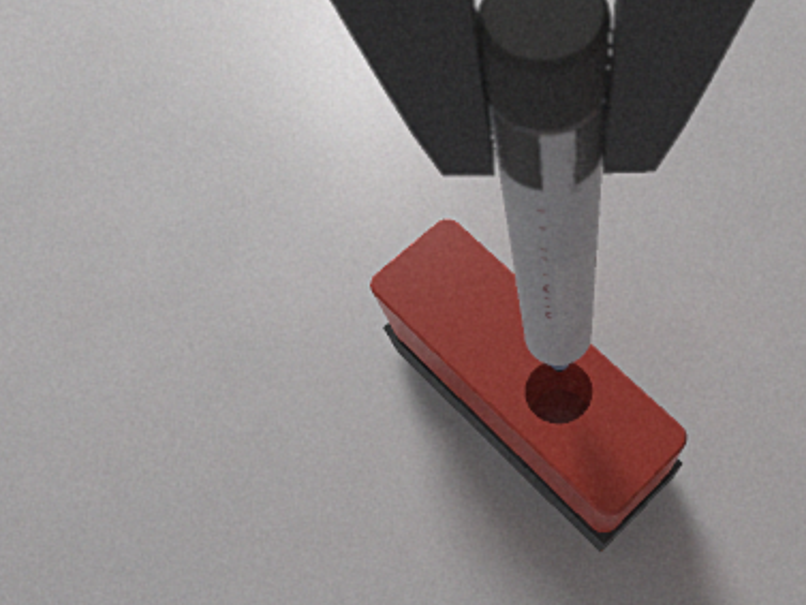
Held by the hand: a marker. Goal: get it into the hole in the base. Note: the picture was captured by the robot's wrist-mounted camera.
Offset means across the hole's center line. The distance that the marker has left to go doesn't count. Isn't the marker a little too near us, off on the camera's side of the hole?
No
